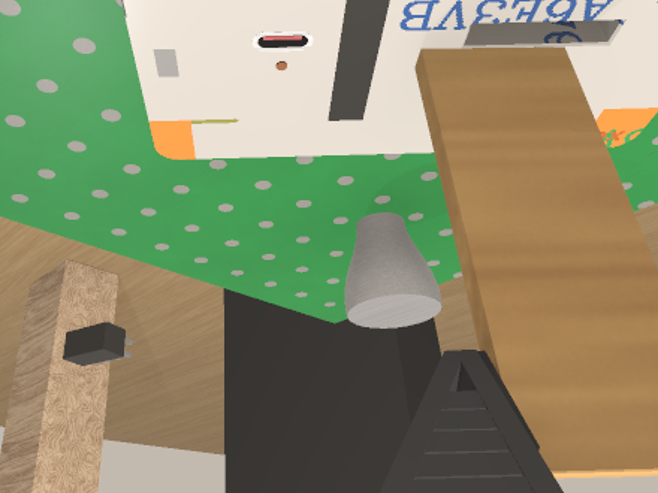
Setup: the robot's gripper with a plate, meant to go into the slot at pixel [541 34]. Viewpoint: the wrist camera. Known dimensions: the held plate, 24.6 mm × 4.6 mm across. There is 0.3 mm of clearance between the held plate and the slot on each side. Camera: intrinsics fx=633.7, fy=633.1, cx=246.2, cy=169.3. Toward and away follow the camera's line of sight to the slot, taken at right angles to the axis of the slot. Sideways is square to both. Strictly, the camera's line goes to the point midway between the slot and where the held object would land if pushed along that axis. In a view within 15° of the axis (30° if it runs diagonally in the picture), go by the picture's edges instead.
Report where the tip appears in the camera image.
(488, 56)

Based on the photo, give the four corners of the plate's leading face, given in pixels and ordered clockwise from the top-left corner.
(420, 47), (564, 46), (553, 65), (414, 66)

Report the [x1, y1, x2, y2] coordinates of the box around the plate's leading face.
[414, 46, 564, 66]

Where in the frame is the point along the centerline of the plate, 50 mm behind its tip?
(579, 340)

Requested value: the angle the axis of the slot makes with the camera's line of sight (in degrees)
50 degrees

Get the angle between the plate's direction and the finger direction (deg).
33 degrees

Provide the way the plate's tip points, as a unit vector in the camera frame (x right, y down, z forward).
[-0.02, -0.83, 0.55]

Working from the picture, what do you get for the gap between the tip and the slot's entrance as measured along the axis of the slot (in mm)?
2 mm

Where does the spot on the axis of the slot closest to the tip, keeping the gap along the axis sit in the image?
(544, 41)

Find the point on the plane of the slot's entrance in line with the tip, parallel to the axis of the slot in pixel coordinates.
(486, 49)

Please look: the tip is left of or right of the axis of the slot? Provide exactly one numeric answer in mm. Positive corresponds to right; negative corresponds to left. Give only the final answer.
-9

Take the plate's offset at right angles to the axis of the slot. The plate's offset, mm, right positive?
-9 mm

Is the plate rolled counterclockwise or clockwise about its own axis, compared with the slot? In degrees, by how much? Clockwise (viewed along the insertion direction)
Clockwise, 1 degree
